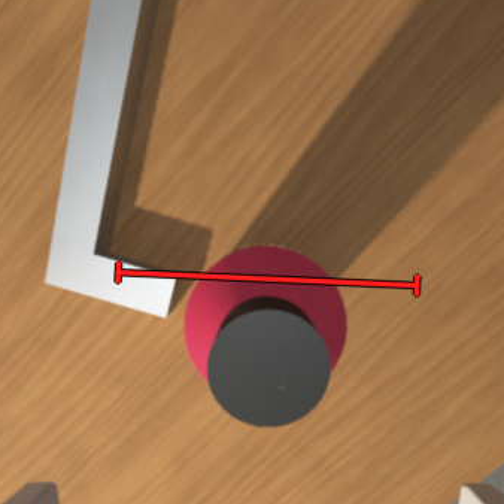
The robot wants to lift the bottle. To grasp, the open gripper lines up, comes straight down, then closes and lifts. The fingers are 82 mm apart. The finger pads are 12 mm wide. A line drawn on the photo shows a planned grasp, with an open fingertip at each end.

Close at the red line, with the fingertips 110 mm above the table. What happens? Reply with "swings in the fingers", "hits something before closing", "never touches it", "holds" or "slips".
slips
